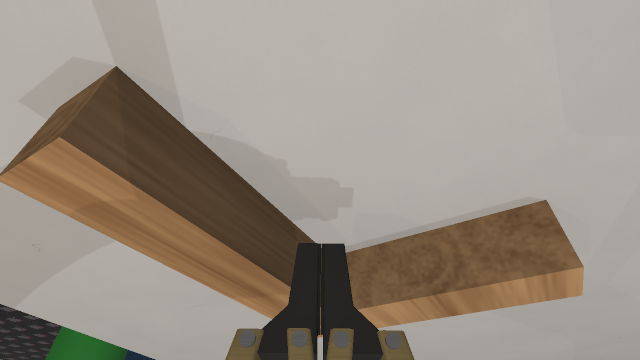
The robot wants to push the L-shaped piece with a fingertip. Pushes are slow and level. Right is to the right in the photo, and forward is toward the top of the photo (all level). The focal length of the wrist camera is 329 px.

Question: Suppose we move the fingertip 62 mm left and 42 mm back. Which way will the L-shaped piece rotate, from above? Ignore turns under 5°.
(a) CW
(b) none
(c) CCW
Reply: c

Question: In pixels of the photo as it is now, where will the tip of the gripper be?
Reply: (191, 297)
